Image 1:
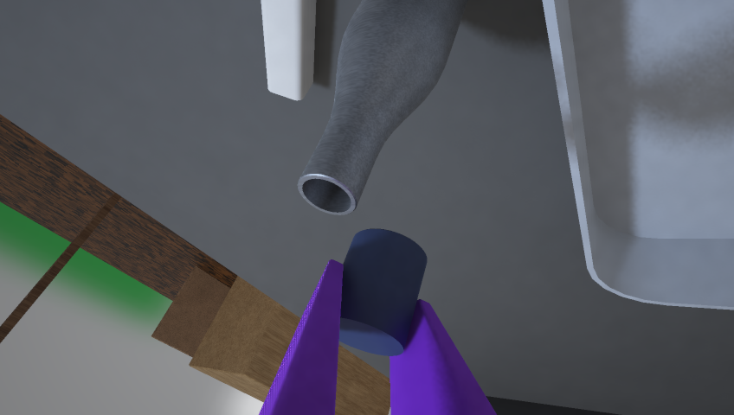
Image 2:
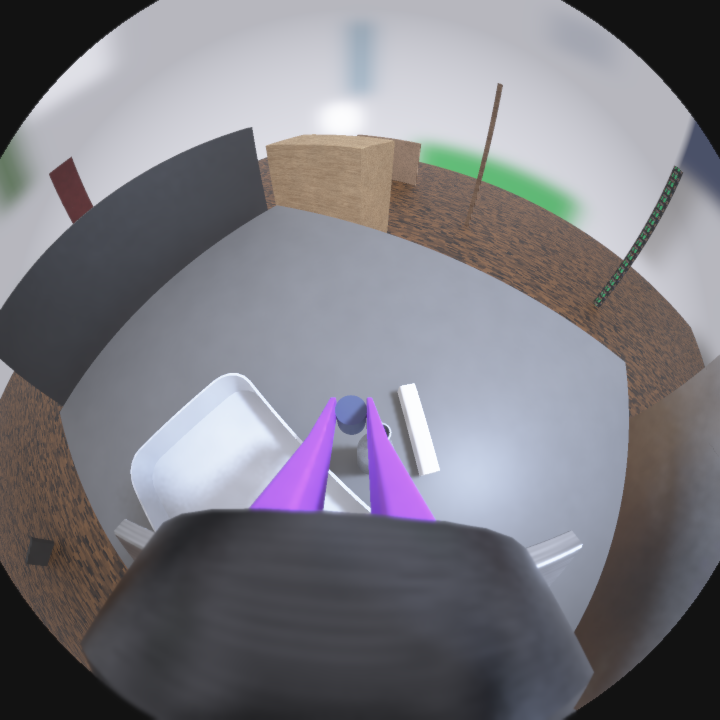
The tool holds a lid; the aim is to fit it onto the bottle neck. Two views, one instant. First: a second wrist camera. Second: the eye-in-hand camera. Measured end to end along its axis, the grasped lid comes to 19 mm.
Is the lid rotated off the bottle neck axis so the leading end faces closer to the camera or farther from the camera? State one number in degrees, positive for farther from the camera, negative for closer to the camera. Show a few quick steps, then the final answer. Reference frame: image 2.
Leading end at (351, 421)
10 mm back along its center line: (351, 415)
If it were straight, that would be at (351, 415)
The difference has a component of 0.0 px farther from the camera
At about 1.78 px/mm, that's 0.0 / 1.78 = 0.0 mm
Its rear end leans asin(0.0 / 10) = 0° that way
Answer: 0

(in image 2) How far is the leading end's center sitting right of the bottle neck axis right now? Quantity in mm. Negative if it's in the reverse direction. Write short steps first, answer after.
Leading end at (351, 421), bottle neck at (380, 432)
Gap along the axis ≈ 1.7 mm
Pushed straight on, it lands at (351, 422)
Its miss has a component of 30.2 px left
Scale that way ≈ 1.77 px/mm
Offset = 30.2 / 1.77 = 17.1 mm
Answer: -17.1

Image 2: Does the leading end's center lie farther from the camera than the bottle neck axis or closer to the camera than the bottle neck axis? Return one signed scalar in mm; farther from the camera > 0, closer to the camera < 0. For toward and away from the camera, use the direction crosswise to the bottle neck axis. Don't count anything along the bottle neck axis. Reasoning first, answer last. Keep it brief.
Image 2: leading end at (351, 421), bottle neck at (380, 432)
Image 1: leading end at (389, 250), bottle neck at (326, 196)
Let g be the gap along the axis, d the offset away from image 2's camera, and s the offset to the right in image 2
s ≈ -17.0 mm
In image 2 it looks 0.8 mm out along the axis: 0.28 g + 0.94 d + 0.2 s = 0.8
In image 1 it looks 4.6 mm out along the axis: 0.84 g + 0.53 d - 0.06 s = 4.6
Solving: g = 1.8 mm, d = 3.9 mm
Answer: 3.9
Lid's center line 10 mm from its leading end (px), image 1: (375, 293)
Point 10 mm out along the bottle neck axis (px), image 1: (306, 238)
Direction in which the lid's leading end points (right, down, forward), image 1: [0.30, -0.78, 0.55]
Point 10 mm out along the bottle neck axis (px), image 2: (382, 427)
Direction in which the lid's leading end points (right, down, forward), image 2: [-0.01, 0.52, 0.85]
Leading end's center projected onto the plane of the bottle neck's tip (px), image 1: (391, 243)
